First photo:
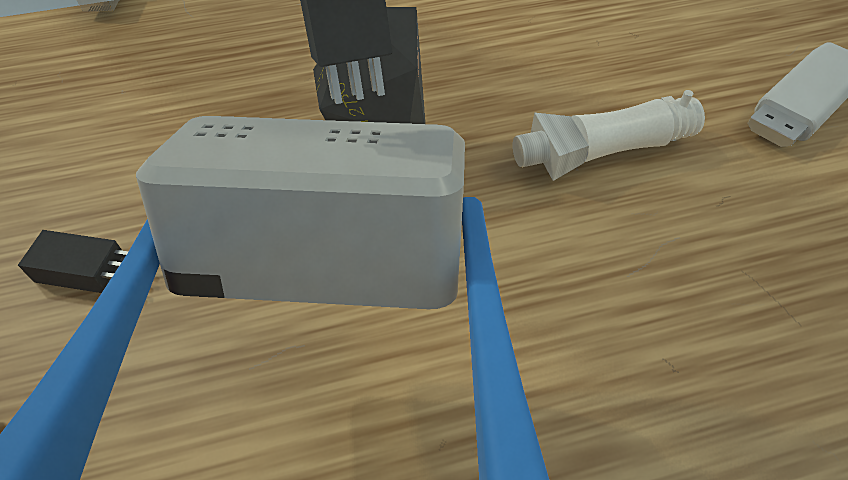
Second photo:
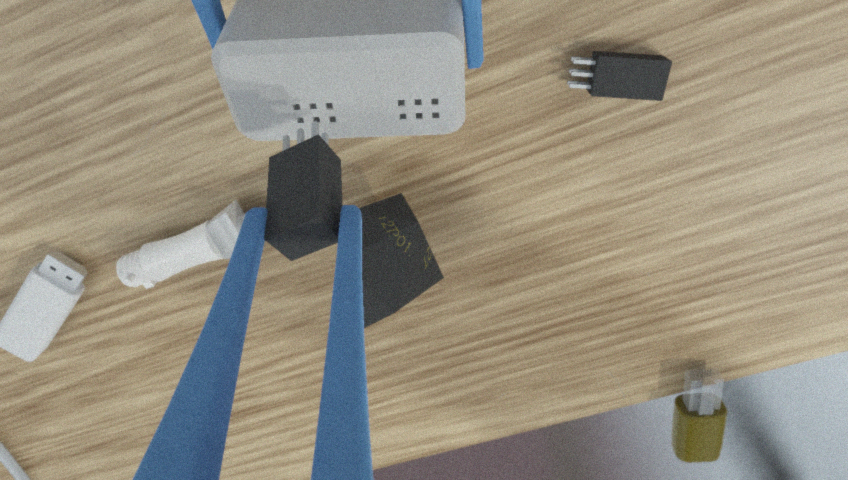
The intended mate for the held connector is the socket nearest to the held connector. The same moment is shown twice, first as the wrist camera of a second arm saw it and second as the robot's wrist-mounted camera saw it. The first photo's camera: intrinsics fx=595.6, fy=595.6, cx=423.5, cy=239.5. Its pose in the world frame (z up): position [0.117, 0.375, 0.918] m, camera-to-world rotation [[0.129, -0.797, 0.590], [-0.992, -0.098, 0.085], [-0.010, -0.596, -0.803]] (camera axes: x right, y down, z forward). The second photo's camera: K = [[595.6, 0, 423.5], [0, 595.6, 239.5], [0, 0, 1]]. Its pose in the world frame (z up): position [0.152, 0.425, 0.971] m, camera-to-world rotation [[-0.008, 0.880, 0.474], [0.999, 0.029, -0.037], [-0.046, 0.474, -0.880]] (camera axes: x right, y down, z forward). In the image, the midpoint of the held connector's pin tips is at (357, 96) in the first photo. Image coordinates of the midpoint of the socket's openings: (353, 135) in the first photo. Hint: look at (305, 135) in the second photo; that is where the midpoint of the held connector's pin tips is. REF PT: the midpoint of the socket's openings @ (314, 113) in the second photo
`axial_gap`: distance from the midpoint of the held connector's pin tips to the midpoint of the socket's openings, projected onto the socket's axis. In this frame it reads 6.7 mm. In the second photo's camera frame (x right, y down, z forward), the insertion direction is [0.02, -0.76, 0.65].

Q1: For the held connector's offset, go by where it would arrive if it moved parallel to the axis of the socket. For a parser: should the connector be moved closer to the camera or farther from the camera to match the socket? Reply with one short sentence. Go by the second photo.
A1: It should be moved closer to the camera.
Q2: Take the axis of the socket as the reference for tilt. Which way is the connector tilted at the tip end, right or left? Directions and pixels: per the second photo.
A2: Left
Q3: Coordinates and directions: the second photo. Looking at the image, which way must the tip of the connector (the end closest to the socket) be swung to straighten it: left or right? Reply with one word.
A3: right
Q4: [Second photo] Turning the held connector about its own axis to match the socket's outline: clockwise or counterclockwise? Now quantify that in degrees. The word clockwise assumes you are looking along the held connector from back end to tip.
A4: Clockwise, 22.2°
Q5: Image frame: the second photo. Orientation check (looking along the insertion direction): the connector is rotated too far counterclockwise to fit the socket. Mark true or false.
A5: True
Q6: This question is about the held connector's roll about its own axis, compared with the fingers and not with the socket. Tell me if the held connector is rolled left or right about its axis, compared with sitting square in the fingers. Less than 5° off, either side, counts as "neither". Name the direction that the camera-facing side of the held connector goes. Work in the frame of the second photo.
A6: Left
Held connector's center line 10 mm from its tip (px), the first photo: (347, 32)
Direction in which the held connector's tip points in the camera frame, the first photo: [0.11, 0.88, 0.47]
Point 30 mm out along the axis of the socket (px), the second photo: (290, 216)
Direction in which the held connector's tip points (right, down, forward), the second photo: [-0.11, -0.79, 0.60]
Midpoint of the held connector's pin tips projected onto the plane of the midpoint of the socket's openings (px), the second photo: (310, 115)
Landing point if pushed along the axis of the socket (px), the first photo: (359, 135)
